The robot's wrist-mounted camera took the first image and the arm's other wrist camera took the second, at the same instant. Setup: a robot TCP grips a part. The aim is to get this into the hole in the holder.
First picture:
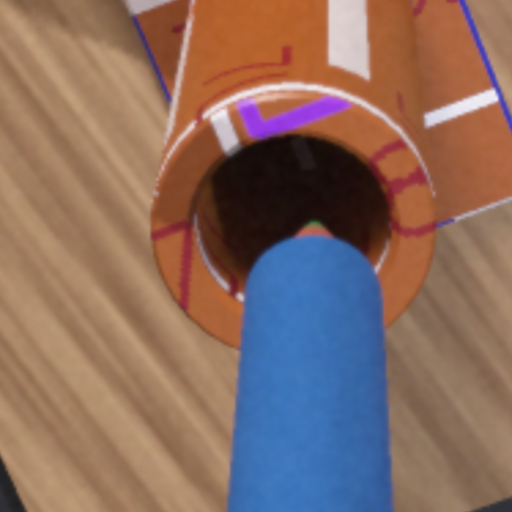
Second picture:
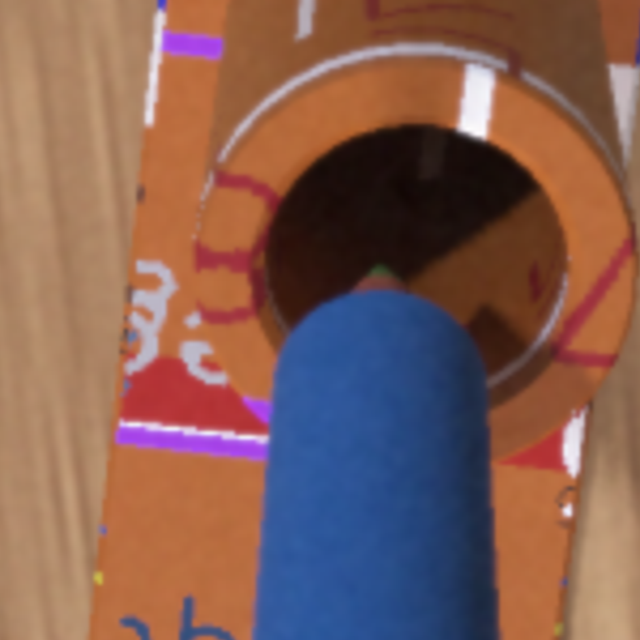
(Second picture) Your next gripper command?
It's lined up and straight, so slide it straight in.
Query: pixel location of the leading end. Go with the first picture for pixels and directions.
(314, 227)
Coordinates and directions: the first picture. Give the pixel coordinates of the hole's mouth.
(293, 230)
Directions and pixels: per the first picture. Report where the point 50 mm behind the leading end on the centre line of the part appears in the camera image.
(310, 482)
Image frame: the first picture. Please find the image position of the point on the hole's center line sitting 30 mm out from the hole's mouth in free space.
(288, 368)
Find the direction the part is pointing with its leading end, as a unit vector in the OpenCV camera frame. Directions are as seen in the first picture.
[0.01, -0.26, 0.97]
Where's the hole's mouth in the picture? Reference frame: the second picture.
(416, 273)
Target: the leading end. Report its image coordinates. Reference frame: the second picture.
(381, 275)
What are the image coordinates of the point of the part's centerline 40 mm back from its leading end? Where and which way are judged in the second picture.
(377, 581)
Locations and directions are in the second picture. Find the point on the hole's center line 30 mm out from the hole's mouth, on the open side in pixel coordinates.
(419, 488)
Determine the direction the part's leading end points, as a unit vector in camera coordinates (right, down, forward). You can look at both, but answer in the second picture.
[0.01, -0.26, 0.97]
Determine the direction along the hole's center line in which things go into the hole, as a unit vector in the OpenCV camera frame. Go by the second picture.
[0.01, -0.25, 0.97]
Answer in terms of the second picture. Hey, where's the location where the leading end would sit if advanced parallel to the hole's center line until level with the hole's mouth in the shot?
(381, 268)
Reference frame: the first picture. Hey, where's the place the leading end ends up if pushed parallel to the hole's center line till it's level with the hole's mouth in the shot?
(314, 222)
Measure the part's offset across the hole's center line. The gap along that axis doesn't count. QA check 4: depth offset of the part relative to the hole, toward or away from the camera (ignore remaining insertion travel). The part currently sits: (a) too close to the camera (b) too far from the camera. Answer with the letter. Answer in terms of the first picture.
a
